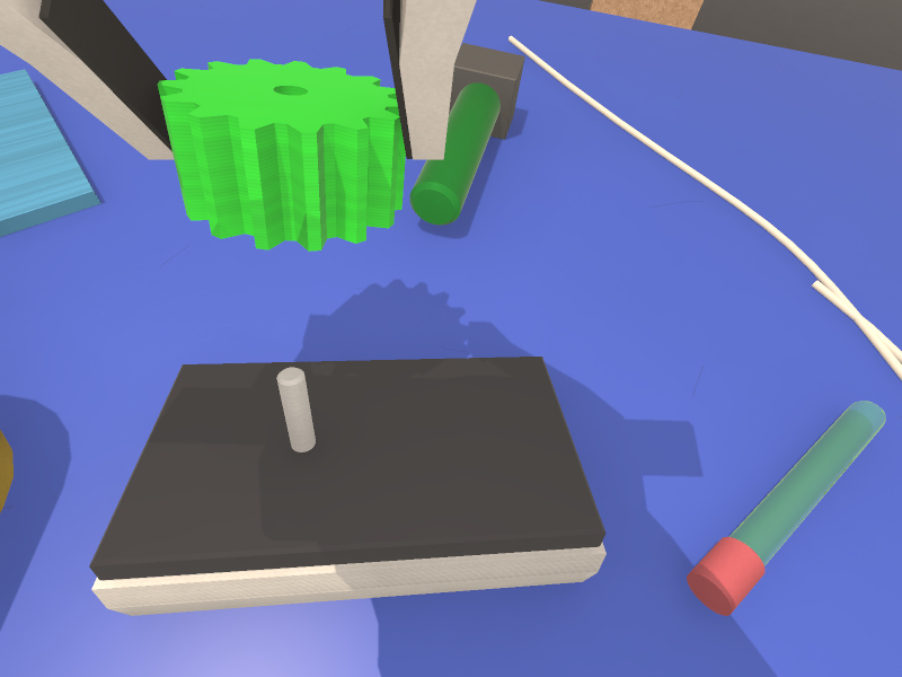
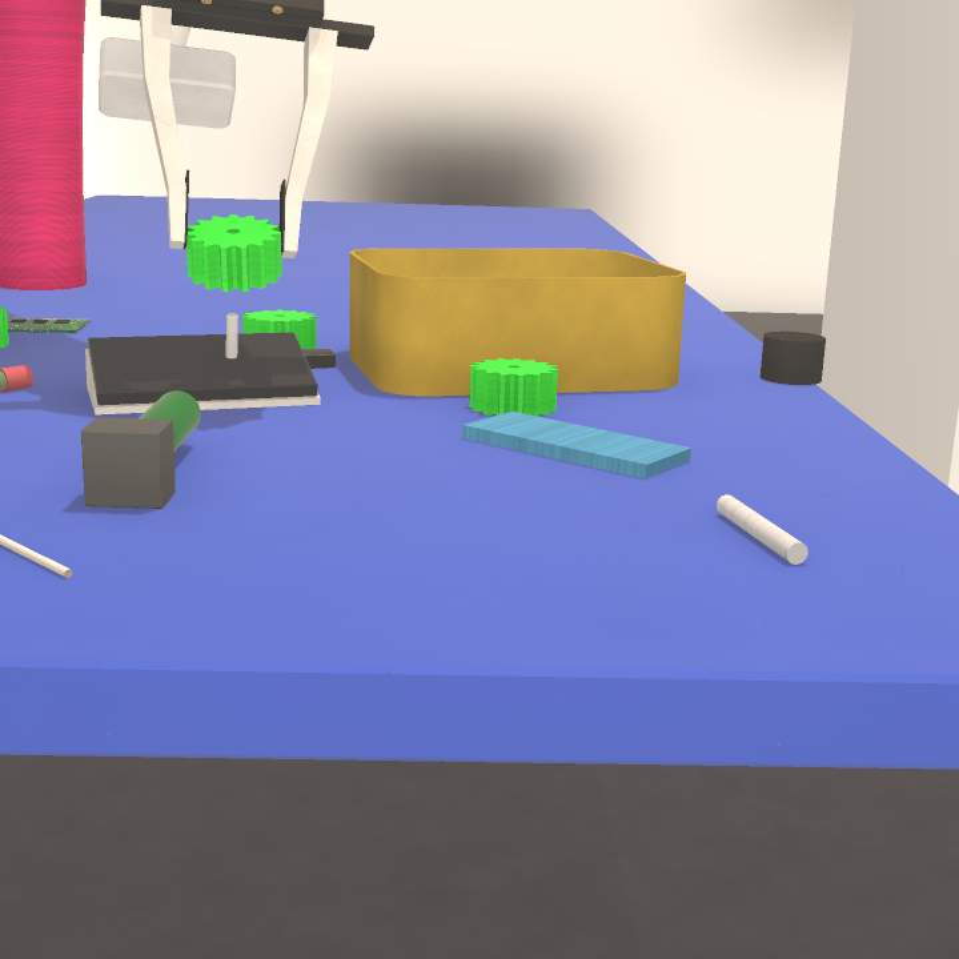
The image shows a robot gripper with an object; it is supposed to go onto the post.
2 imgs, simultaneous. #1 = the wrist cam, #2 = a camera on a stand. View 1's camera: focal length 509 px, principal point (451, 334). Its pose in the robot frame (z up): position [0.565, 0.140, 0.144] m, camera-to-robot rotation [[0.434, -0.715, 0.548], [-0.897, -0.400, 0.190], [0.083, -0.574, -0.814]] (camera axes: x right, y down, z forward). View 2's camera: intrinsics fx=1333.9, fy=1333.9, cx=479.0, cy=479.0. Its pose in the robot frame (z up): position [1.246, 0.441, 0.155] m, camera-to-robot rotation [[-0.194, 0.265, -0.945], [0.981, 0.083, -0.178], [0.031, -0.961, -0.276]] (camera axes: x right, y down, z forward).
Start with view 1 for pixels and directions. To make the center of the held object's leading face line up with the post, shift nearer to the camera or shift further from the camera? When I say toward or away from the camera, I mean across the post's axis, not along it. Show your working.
View 1: leading end at (298, 197), post at (290, 373)
View 2: leading end at (235, 273), post at (232, 314)
Let g be the gap along the axis, d the offset away from view 1's camera, and s the offset to the right in view 1
s ≈ 7.6 mm
In view 1 it looks 37.1 mm out along the axis: 0.75 g + 0.67 d - 0.03 s = 37.1
In view 2 it looks 19.7 mm out along the axis: 0.91 g - 0.39 d - 0.16 s = 19.7
Solving: g = 31.7 mm, d = 20.3 mm
Answer: nearer
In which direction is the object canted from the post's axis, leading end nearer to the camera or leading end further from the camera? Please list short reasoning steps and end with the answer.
Leading end at (298, 197)
20 mm back along its center line: (291, 99)
If it were straight, that would be at (284, 98)
The difference has a component of 1.1 px nearer to the camera
At about 1.46 px/mm, that's 1.1 / 1.46 = 0.8 mm
Its back end leans asin(0.8 / 20) = 2° that way, so its leading end points further from the camera
Answer: further
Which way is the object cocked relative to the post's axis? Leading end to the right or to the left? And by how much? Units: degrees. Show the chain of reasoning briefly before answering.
Leading end at (298, 197)
20 mm back along its center line: (291, 99)
If it were straight, that would be at (284, 98)
The difference has a component of 6.4 px to the right
At about 5.42 px/mm, that's 6.4 / 5.42 = 1.2 mm
Its back end leans asin(1.2 / 20) = 3° that way, so its leading end points to the left
Answer: 3° left
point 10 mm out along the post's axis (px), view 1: (283, 338)
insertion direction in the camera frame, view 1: [-0.06, 0.78, 0.62]
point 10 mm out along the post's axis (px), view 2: (233, 296)
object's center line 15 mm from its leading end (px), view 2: (234, 244)
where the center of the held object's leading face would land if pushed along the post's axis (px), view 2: (233, 333)
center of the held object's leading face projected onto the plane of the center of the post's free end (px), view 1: (314, 315)
